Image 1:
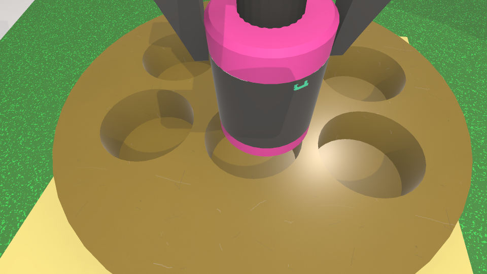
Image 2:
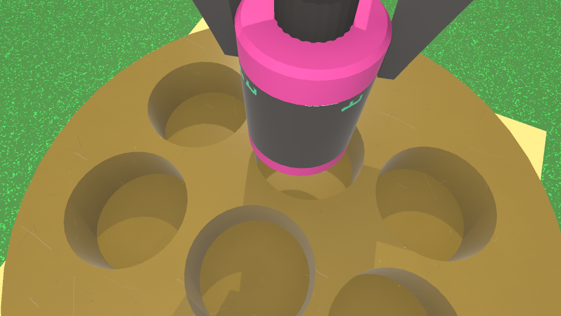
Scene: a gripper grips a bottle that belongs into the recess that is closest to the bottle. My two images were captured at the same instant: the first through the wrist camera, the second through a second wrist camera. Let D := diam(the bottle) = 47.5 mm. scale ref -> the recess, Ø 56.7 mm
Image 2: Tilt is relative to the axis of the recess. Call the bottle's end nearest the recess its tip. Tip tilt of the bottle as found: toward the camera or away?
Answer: As found, the tip is tilted 3° toward the camera.
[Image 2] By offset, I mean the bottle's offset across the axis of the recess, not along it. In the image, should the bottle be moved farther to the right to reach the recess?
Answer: Yes
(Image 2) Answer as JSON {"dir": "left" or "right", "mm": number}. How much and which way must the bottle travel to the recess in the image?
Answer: {"dir": "right", "mm": 6}
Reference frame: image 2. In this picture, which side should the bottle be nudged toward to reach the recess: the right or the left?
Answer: It should be nudged toward the right.
